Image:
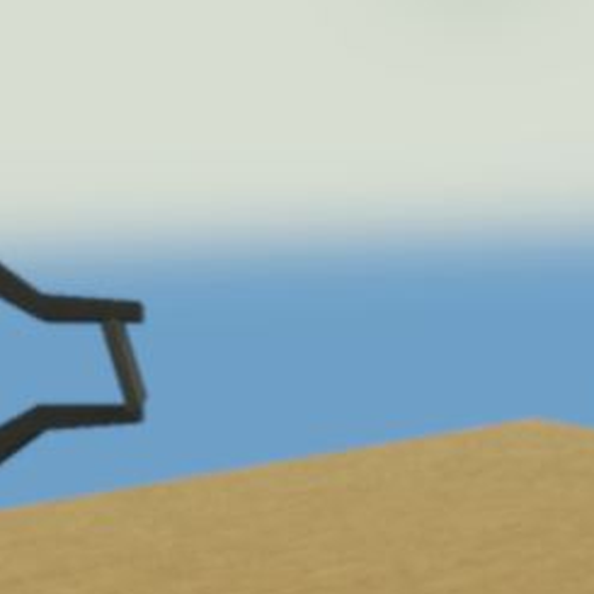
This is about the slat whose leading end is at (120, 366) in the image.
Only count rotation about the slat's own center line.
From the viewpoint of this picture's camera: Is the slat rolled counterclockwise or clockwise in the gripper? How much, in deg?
18° counterclockwise
